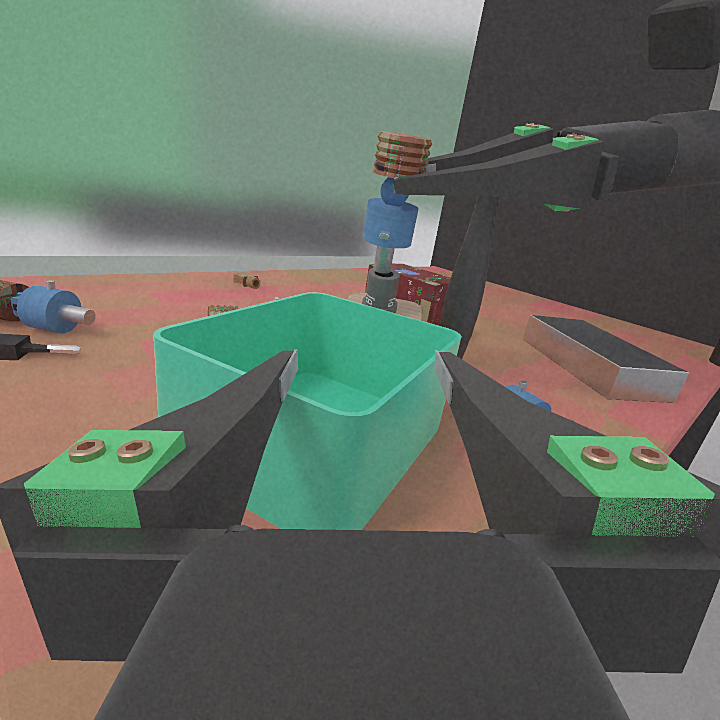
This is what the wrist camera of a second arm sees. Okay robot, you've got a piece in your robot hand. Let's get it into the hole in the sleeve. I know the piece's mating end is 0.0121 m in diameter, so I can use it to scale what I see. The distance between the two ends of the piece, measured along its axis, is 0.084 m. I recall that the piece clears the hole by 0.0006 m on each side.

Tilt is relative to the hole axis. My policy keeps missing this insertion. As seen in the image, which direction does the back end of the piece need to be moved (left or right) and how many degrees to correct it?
Left, 2.0 degrees

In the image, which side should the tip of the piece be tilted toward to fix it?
Right

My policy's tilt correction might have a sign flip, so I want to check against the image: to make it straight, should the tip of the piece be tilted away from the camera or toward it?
The tip should be tilted away from the camera.

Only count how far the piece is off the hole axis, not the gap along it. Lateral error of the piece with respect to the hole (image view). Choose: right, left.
Left

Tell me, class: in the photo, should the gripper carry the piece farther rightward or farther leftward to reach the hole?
It should carry it farther rightward.

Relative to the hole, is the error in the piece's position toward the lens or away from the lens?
Away from the lens

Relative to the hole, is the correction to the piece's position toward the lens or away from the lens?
Toward the lens
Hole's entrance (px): (384, 273)
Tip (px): (381, 270)
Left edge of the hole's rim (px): (374, 271)
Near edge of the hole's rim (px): (383, 277)
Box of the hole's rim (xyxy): [374, 269, 393, 277]
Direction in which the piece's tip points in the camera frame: [-0.14, 0.84, 0.53]
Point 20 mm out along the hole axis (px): (388, 245)
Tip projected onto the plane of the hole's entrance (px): (381, 271)
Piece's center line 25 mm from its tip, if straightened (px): (386, 234)
